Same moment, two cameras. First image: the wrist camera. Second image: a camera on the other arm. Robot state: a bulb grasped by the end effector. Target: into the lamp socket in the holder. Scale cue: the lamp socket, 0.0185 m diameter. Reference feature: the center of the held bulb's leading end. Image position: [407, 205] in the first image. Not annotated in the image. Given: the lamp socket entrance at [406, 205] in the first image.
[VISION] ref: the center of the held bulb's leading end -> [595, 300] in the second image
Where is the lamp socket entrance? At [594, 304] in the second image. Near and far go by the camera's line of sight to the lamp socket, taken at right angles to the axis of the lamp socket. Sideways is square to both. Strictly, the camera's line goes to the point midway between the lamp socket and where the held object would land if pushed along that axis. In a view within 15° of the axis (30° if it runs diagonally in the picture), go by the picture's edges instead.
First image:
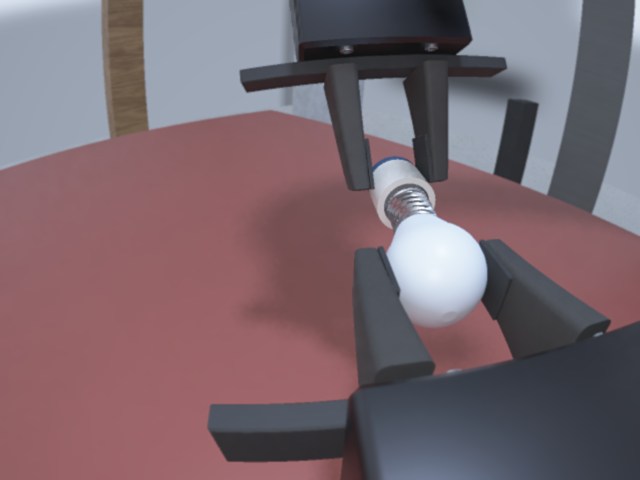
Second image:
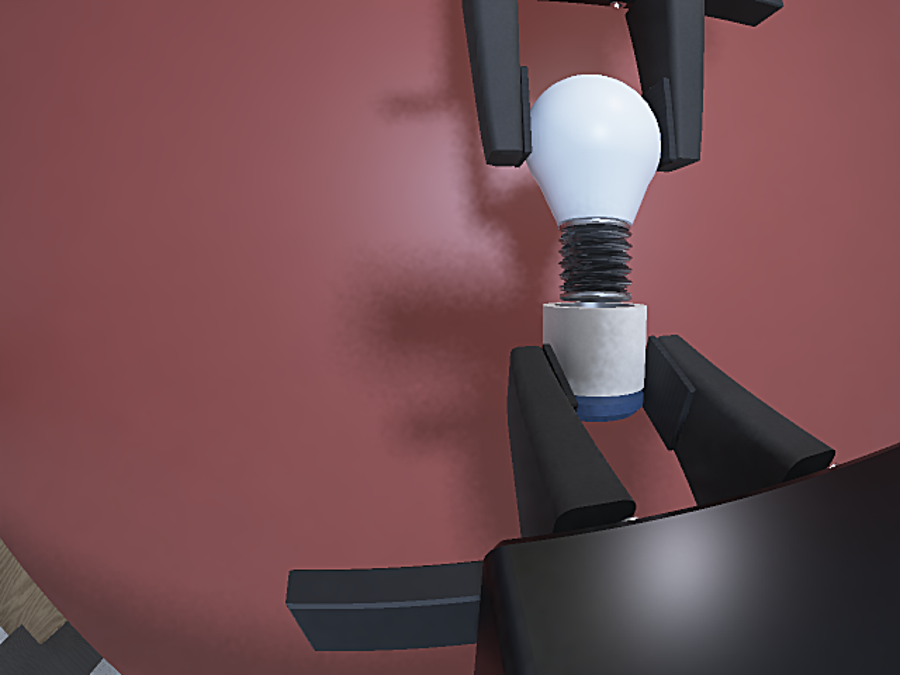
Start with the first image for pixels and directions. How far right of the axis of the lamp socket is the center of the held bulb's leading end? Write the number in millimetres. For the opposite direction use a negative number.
0

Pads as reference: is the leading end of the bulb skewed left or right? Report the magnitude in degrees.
2.6° right

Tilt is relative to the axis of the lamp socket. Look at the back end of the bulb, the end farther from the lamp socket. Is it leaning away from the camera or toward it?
Away

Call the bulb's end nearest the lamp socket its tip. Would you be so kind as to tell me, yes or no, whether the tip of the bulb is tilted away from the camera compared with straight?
No

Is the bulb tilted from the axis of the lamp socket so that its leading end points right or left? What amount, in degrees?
5.2° right

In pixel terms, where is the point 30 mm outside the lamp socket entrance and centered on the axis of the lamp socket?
[432, 250]

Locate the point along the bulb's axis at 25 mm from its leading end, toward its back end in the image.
[424, 248]

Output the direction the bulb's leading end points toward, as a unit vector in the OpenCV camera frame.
[-0.04, -0.63, 0.78]

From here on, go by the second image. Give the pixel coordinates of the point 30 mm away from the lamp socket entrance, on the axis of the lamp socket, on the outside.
[592, 171]

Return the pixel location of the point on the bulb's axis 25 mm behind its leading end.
[594, 191]

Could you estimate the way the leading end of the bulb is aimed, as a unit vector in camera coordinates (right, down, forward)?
[-0.02, 1.00, -0.01]

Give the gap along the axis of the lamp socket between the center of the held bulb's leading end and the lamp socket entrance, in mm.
1

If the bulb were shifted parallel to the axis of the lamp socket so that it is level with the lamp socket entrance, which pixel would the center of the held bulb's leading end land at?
[595, 305]

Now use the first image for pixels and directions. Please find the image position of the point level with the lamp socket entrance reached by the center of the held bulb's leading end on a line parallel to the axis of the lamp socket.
[407, 203]
